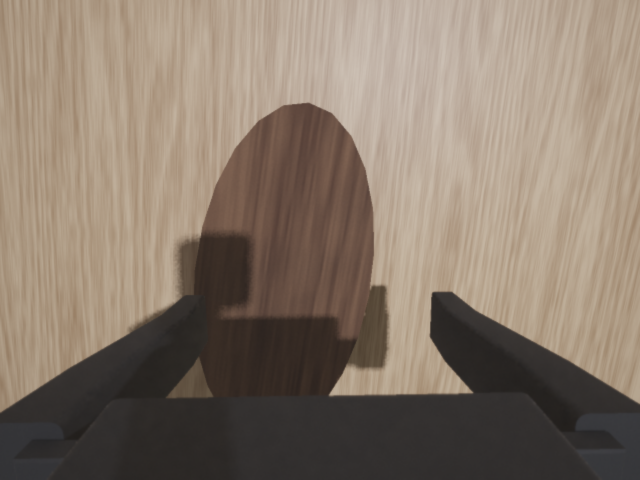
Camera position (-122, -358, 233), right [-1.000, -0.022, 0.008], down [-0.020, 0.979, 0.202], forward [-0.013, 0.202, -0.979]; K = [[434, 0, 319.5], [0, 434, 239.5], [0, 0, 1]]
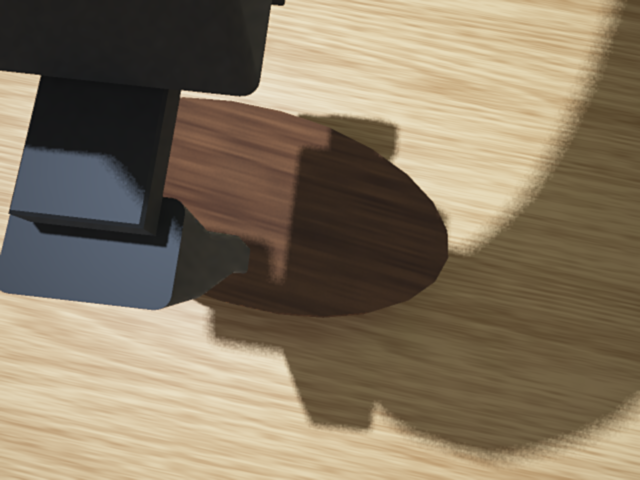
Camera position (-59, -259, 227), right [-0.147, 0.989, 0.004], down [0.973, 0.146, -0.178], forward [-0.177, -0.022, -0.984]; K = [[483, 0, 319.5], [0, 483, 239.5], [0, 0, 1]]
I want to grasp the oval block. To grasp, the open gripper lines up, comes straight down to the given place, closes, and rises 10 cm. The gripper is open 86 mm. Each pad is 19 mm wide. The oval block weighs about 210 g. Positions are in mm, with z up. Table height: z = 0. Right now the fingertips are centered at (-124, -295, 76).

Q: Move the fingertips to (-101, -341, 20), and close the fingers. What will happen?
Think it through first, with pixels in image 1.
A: Open fingertips: (184, 186) and (361, 184)
Their height above the table: 20 mm
Way in: a finger hits the oval block at (364, 206).
Answer: A finger hits the oval block on the way in.
